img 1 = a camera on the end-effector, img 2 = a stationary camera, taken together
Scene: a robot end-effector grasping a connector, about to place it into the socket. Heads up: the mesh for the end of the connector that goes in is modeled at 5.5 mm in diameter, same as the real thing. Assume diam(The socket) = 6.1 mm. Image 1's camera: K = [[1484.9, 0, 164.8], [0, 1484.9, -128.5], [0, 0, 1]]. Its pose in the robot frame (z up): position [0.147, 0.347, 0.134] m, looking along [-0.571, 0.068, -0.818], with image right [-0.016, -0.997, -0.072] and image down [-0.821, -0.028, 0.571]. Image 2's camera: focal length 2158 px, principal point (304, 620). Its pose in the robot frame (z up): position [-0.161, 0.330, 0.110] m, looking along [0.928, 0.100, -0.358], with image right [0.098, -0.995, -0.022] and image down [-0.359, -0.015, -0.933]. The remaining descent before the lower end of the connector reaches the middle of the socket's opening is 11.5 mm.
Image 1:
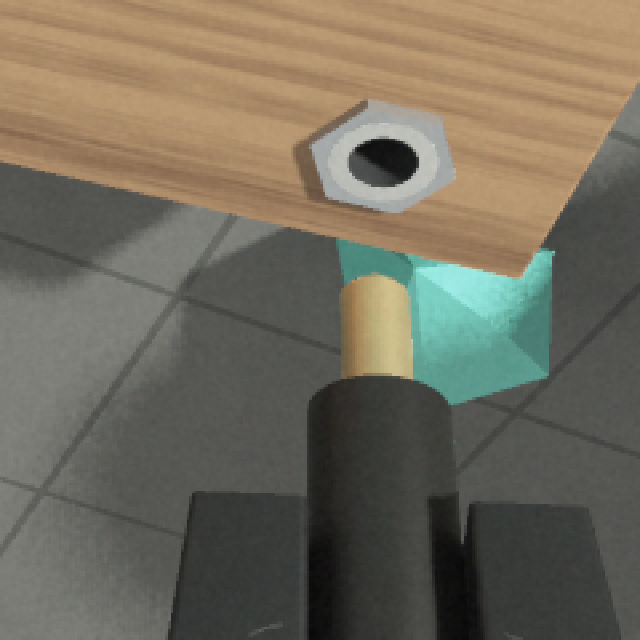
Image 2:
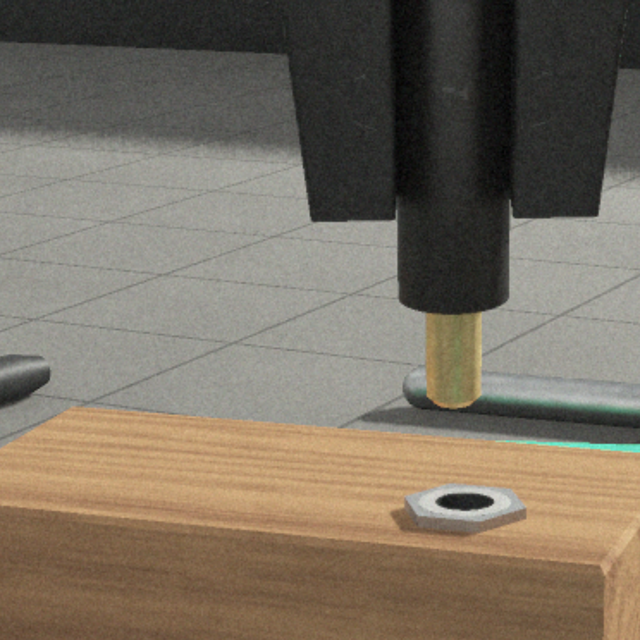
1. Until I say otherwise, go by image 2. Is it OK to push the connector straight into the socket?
No. Tilt the connector's back end 6° to the far side, pivoting on its tip. Move the connector 0.001 m right and 0.003 m to the far side. Then push it straight in.
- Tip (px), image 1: (374, 287)
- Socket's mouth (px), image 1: (383, 162)
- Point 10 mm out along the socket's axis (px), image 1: (388, 252)
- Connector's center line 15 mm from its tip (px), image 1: (381, 463)
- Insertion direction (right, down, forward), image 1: [0.07, -0.57, 0.82]
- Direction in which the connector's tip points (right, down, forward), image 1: [0.07, -0.65, 0.75]
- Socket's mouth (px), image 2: (464, 501)
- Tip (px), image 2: (453, 401)
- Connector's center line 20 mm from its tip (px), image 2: (453, 206)
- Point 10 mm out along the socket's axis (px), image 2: (465, 408)
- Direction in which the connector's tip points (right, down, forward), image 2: [0.03, 0.89, 0.46]
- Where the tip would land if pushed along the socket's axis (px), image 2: (453, 509)
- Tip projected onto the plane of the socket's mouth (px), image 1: (368, 183)
